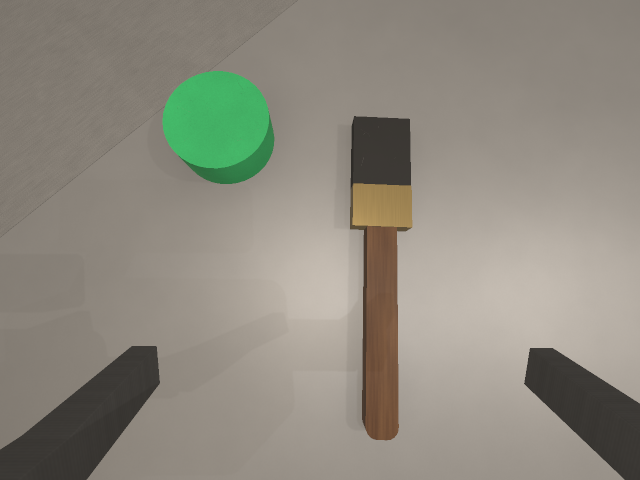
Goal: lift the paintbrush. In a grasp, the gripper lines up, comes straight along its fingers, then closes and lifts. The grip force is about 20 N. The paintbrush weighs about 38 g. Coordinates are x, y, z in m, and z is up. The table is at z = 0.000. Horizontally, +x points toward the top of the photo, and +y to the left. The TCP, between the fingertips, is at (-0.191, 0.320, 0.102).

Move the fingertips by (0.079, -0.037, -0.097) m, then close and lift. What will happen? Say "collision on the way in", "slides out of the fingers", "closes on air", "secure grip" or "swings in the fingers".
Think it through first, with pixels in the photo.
Open fingertips: (303, 194) and (463, 197)
Their height above the table: 0.005 m
Way in: clear.
The fingers overlap it by 0.011 m from their tips.
Width at the pads: 0.036 m
Once gripped, the pads press on it head-on.
Weight: about 38 g
Center of mass: (380, 241)
The pads can hold that.
Answer: secure grip

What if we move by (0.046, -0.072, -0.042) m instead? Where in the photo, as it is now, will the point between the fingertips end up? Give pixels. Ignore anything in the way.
(495, 232)

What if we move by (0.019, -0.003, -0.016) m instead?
(348, 295)
